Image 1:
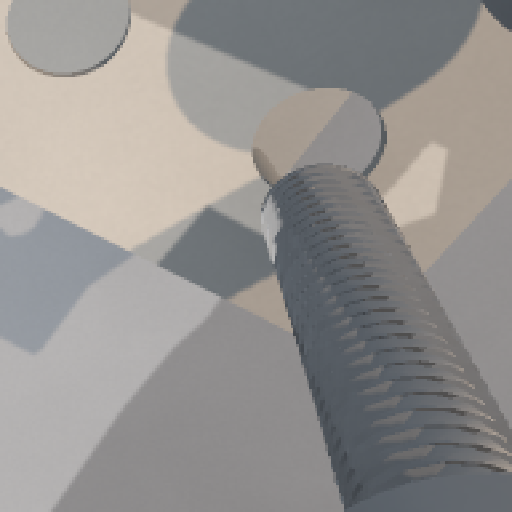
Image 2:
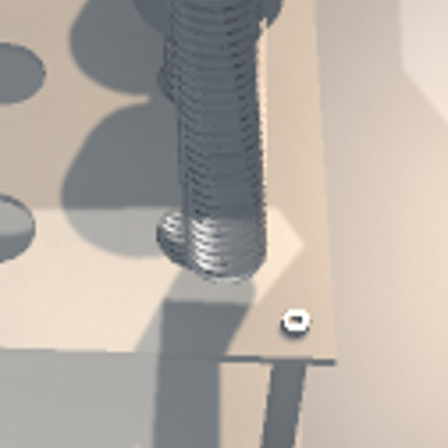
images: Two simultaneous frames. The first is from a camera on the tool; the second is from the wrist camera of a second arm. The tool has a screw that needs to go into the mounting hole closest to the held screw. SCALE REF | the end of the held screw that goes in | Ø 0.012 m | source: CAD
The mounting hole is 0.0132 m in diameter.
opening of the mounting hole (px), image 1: (318, 144)
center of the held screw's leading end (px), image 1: (319, 211)
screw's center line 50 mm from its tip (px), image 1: (431, 480)
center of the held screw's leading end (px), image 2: (226, 251)
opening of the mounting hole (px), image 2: (201, 235)
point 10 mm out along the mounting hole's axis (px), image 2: (205, 191)
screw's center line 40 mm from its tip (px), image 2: (219, 68)
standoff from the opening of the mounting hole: 3.6 mm
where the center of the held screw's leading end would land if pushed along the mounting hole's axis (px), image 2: (224, 267)
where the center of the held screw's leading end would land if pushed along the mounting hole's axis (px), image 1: (311, 199)

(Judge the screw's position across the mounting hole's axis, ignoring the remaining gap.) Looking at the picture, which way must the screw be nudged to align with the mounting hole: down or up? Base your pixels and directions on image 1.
Up

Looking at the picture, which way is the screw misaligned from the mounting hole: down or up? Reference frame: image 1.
Down

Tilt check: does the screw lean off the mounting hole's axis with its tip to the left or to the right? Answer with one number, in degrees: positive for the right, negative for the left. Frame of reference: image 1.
5.5

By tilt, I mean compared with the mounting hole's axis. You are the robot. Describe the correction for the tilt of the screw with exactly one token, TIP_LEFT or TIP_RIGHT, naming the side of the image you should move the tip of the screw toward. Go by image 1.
TIP_LEFT

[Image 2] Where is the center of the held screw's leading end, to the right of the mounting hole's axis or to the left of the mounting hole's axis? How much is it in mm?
right, 3.8 mm

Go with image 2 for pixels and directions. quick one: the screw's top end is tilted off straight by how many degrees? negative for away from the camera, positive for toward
+2.7°
